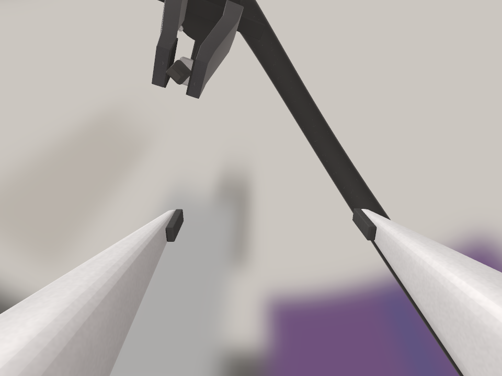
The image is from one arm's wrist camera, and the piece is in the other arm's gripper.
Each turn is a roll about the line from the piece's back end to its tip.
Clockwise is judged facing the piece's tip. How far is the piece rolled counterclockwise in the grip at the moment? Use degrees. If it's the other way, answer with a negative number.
-29

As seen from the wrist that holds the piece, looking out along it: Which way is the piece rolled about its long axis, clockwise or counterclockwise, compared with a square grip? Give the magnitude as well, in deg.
29° counterclockwise
